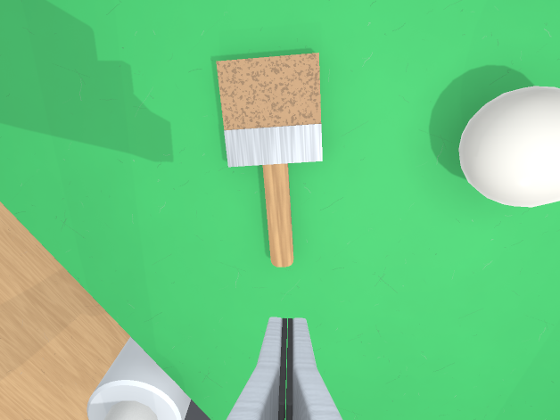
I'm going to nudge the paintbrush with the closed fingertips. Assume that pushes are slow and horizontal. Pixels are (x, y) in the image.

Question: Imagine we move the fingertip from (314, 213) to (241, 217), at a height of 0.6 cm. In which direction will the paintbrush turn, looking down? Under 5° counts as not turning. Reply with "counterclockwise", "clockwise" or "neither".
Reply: clockwise
